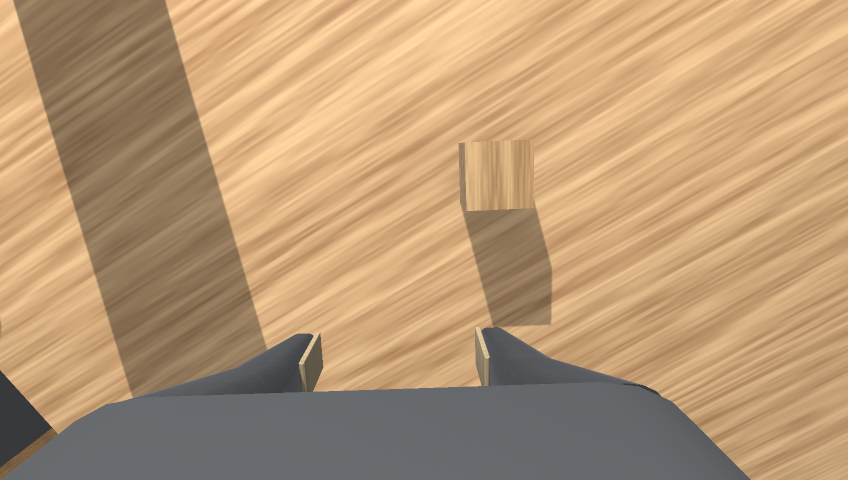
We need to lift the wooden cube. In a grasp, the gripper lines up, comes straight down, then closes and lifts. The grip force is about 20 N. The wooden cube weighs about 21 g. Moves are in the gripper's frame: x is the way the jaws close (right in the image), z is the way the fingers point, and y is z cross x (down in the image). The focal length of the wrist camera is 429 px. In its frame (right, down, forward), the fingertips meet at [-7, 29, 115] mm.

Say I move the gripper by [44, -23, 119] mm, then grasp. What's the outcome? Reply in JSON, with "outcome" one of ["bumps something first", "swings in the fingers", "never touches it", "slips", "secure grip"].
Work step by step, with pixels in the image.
Open fingertips: [452, 202] and [529, 199]
Their height above the table: 13 mm
Way in: clear.
The fingers overlap it by 20 mm from their tips.
Width at the pads: 31 mm
Once gripped, the pads press on it head-on.
Weight: about 21 g
Center of mass: [493, 173], 15 mm horizontally from the middle of where it's gripped
The pads can hold that.
Answer: {"outcome": "secure grip"}
